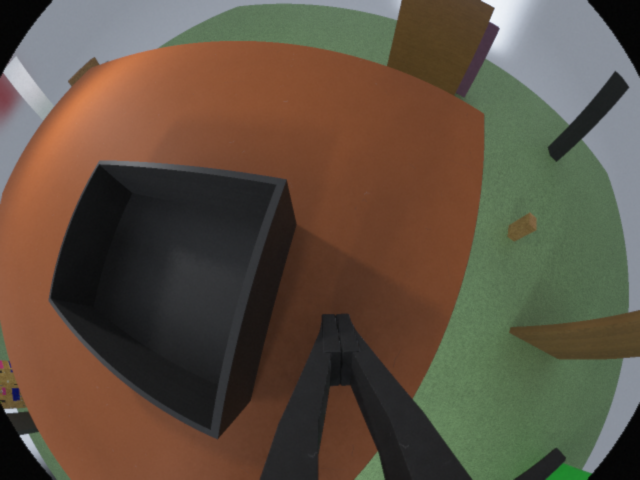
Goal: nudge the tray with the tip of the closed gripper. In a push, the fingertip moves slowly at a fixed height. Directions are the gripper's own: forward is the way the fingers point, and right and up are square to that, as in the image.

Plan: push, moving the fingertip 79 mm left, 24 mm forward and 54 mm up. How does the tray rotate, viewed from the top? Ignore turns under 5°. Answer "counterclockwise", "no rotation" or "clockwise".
counterclockwise

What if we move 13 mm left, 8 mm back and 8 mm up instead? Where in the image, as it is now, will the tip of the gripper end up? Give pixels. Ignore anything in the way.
[313, 324]

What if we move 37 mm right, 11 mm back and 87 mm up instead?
[408, 178]

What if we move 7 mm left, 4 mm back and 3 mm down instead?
[322, 337]

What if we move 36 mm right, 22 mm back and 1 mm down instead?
[403, 345]

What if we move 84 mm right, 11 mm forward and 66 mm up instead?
[457, 219]
